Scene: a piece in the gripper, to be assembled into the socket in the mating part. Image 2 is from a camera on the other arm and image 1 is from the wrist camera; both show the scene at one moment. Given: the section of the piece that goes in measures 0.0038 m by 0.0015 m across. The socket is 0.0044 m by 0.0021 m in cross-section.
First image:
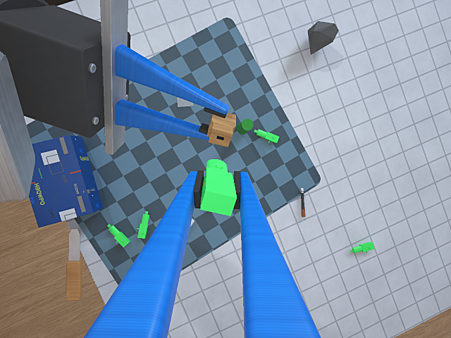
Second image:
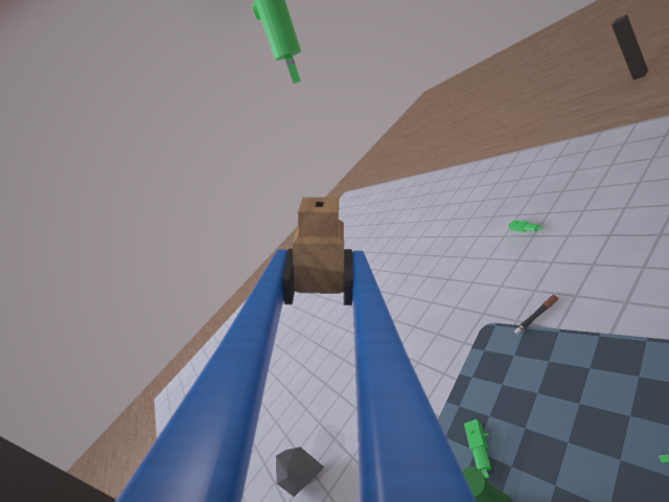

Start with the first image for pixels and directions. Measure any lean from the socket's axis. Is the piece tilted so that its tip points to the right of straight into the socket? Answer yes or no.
no

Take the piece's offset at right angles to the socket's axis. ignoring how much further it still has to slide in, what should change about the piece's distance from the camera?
make it farther

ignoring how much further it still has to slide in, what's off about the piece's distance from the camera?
it's too close

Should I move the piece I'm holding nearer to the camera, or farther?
I should move it farther.

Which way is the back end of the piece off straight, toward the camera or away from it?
Toward the camera, by 18°.

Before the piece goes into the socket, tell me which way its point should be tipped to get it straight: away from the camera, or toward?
Toward
